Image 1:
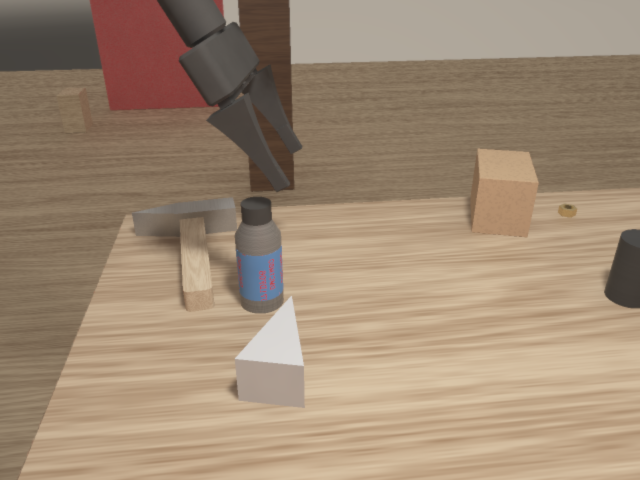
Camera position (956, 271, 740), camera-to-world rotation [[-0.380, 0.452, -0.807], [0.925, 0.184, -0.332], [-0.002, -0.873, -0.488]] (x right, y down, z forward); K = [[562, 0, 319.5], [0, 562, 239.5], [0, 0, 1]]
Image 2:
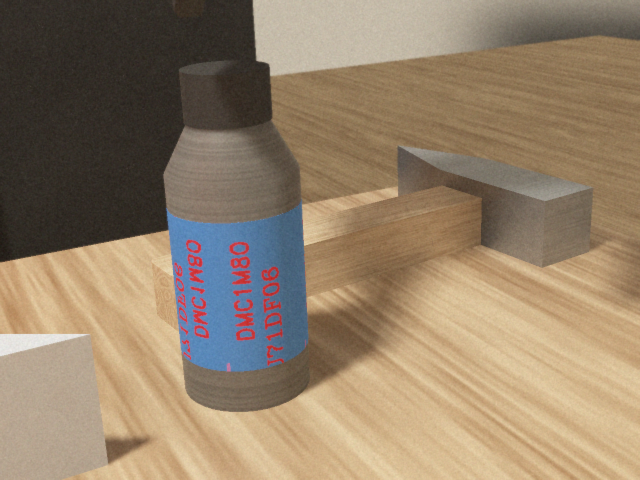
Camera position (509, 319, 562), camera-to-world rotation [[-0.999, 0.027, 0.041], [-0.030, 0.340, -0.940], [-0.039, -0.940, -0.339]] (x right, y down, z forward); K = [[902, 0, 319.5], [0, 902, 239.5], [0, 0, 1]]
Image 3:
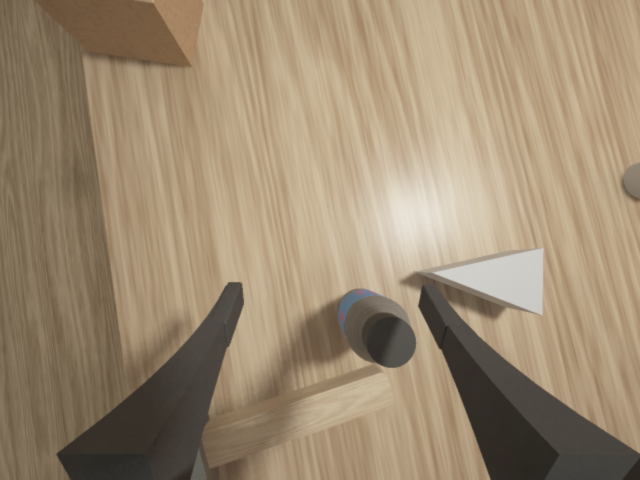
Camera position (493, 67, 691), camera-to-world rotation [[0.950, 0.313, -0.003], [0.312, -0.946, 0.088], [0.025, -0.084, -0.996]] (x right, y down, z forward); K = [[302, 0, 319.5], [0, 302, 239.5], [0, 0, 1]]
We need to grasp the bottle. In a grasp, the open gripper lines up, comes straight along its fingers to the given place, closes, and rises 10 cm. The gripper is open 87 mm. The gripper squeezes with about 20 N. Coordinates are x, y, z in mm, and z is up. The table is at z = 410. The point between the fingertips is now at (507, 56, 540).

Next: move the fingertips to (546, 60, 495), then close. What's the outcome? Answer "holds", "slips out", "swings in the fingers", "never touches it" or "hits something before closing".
holds

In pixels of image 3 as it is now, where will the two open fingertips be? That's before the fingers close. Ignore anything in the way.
(319, 300) and (454, 301)
